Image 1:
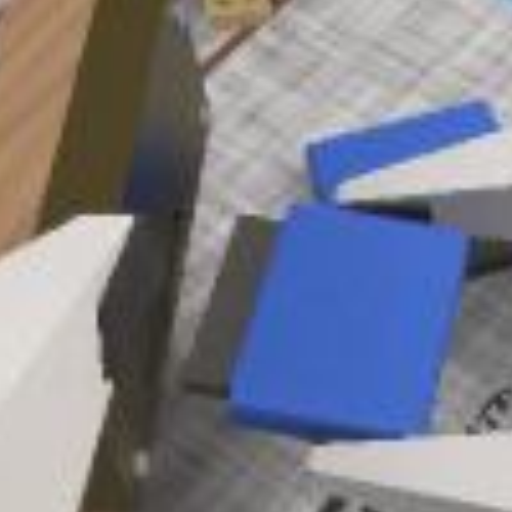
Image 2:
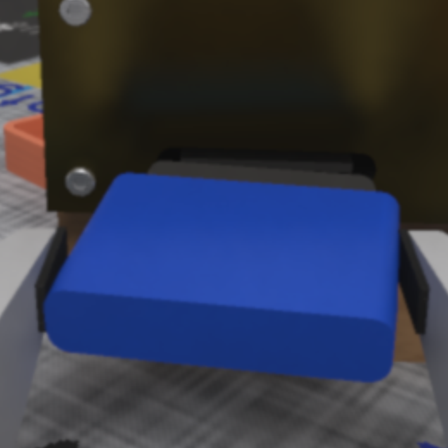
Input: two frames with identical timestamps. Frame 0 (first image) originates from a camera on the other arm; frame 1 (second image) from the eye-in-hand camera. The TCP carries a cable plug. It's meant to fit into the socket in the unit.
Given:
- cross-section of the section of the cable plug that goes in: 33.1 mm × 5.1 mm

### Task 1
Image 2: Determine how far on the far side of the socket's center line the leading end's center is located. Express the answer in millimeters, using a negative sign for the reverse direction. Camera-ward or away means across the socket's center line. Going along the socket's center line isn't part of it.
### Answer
-1
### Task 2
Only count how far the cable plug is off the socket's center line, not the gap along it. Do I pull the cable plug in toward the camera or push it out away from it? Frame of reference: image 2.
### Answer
Push it out away from the camera, 1 mm.
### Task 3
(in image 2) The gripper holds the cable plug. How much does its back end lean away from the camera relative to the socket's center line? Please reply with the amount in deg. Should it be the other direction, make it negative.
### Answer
+4
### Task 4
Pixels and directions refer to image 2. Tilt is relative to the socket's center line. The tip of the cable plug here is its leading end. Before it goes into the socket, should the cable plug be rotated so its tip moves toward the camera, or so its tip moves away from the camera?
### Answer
It should be rotated so its tip moves away from the camera.
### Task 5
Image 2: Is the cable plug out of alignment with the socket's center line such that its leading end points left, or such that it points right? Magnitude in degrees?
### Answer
9° right
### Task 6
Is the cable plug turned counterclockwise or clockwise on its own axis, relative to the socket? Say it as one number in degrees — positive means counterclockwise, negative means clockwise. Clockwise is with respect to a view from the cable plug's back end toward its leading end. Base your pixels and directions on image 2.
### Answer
+1
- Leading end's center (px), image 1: (212, 299)
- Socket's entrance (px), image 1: (163, 295)
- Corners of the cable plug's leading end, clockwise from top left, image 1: (239, 208), (242, 226), (183, 395), (180, 379)
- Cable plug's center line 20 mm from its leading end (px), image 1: (335, 322)
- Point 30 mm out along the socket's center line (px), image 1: (350, 296)
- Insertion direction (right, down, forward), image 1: [-1.00, 0.00, 0.06]
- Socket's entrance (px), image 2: (266, 167)
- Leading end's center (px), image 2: (260, 182)
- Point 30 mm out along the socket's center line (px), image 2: (274, 255)
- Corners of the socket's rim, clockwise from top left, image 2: (158, 146), (375, 153), (372, 187), (158, 181)
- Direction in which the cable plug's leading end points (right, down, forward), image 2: [0.15, -0.46, 0.88]
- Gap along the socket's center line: 8 mm
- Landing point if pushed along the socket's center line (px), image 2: (259, 162)
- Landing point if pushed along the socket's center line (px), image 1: (161, 299)
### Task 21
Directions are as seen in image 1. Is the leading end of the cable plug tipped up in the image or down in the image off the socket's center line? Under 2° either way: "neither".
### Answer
Up
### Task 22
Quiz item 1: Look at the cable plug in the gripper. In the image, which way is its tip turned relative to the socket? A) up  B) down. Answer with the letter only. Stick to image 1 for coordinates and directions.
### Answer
A
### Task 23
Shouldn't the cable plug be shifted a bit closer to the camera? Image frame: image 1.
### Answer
No
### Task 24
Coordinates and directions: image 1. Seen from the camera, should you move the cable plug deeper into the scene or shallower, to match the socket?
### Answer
Deeper
